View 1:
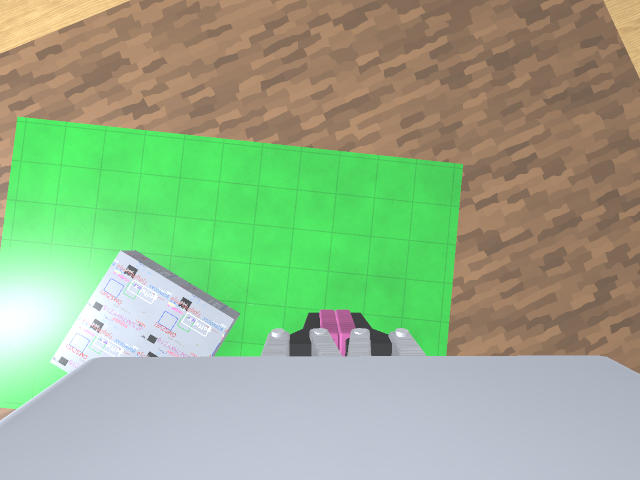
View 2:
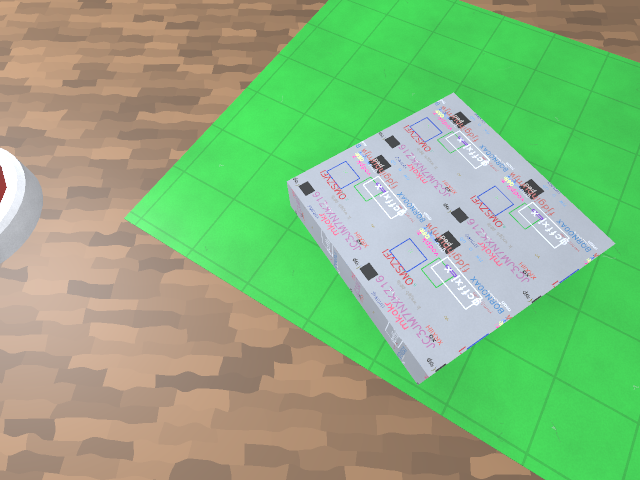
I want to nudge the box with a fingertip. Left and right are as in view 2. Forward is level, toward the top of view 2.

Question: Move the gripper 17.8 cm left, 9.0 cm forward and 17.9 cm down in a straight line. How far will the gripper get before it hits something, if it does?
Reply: About 25.7 cm
